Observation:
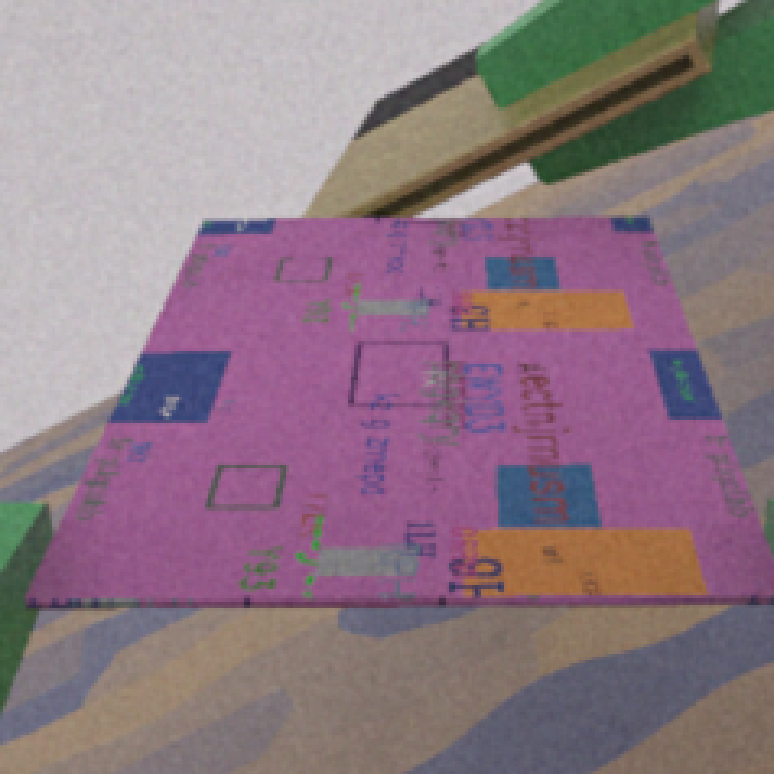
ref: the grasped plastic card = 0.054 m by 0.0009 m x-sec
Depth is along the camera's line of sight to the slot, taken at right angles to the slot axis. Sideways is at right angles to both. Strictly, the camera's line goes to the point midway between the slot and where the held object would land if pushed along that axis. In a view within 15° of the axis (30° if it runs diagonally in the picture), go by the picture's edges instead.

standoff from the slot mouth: 5.1 mm
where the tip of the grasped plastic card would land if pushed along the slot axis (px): x=434, y=204
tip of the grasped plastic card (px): x=426, y=220
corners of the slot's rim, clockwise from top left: x=304, y=245, x=683, y=55, x=690, y=69, x=311, y=256
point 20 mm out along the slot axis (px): x=456, y=230
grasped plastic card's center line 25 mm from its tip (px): x=422, y=294
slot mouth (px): x=485, y=162
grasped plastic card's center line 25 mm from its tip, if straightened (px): x=382, y=315
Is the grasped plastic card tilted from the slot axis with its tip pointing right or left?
left
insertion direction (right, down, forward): [0.17, -0.57, 0.80]
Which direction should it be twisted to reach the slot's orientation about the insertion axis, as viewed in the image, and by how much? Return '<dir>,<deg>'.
counterclockwise,30
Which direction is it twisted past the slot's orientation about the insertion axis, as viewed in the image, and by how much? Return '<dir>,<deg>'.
clockwise,30
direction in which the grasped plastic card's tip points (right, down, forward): [0.00, -0.49, 0.87]
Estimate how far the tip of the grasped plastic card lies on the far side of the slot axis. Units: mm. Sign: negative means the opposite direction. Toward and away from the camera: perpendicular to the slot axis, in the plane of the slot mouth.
7.9
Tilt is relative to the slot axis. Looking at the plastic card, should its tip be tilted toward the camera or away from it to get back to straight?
toward
